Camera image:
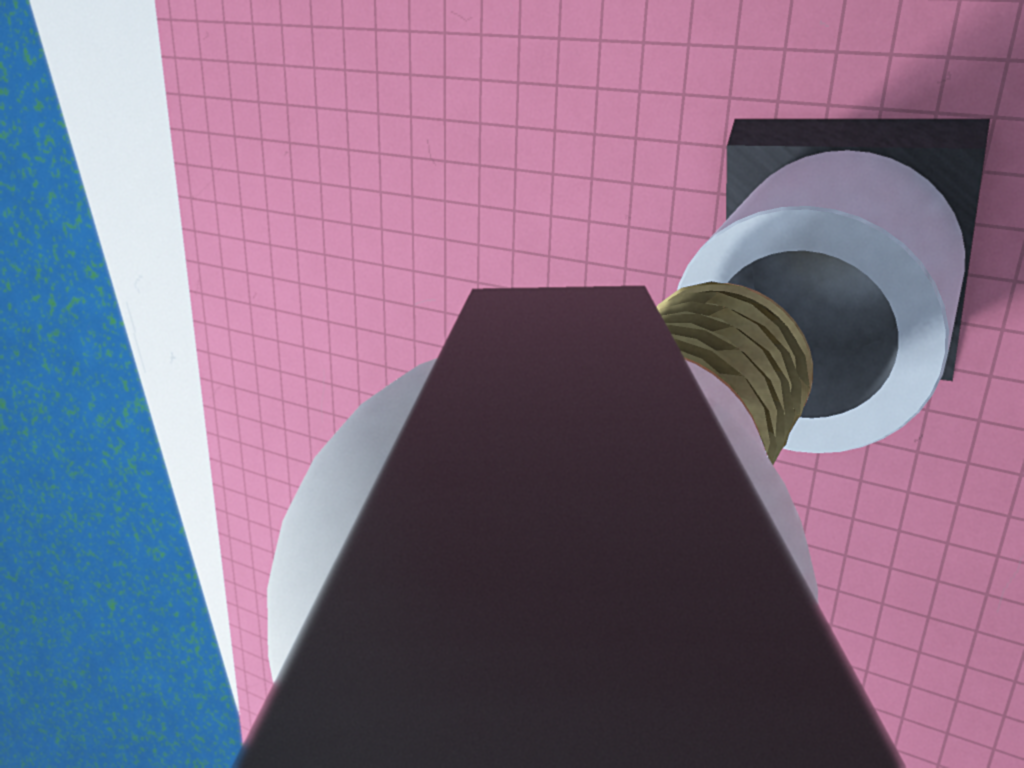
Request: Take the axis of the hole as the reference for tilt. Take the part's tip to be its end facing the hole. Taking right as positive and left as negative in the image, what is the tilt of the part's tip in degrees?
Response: 2°
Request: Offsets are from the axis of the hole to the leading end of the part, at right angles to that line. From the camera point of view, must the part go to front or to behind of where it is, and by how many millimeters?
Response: To front, 4 mm
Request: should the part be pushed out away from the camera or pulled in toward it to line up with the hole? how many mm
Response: pulled in toward the camera, 4 mm
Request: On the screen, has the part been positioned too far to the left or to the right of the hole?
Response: It has been positioned too far to the left.
